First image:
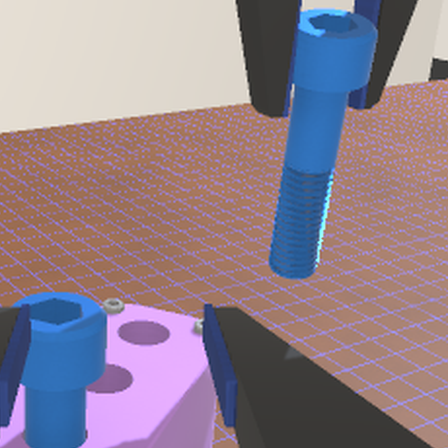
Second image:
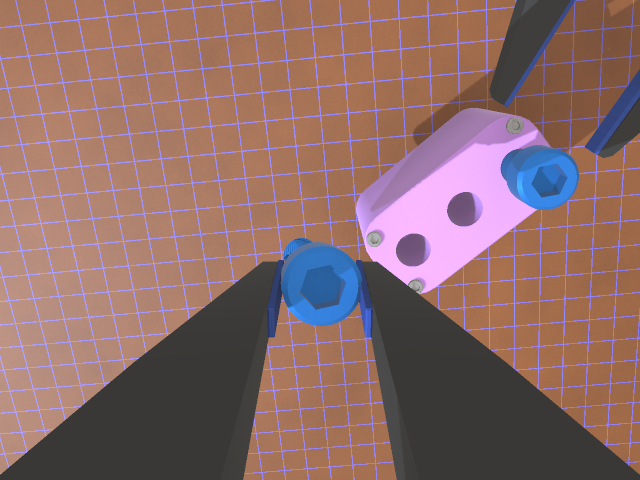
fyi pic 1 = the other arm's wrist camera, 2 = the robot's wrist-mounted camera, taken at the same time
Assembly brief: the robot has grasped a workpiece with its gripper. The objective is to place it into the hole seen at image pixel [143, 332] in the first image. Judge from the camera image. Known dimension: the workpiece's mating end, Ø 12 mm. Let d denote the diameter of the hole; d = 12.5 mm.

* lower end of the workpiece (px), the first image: [292, 266]
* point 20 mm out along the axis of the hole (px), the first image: [147, 254]
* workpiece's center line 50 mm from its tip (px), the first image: [323, 78]
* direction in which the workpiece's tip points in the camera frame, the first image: [-0.01, 0.80, 0.60]
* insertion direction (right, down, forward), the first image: [-0.03, 0.91, 0.41]
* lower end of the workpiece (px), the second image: [300, 255]
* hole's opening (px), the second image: [413, 250]
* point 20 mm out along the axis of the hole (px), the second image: [423, 268]
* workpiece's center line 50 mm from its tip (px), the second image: [317, 278]
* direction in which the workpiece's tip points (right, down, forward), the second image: [-0.12, -0.09, 0.99]
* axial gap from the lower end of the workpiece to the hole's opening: 11.3 mm
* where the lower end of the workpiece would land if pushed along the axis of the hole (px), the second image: [301, 245]
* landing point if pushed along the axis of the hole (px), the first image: [286, 307]
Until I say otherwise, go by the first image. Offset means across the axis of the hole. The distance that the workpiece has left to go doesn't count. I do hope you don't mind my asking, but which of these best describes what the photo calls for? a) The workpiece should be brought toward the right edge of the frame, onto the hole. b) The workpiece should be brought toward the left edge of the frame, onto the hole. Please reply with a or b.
b
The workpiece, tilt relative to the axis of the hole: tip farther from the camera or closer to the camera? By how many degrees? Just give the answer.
farther, 13 deg
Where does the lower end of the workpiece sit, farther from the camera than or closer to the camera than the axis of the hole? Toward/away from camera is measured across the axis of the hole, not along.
farther
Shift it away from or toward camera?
Toward
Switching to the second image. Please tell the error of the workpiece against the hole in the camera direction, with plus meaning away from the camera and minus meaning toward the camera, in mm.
-10.7 mm
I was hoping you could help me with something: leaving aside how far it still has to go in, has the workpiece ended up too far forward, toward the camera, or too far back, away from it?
forward
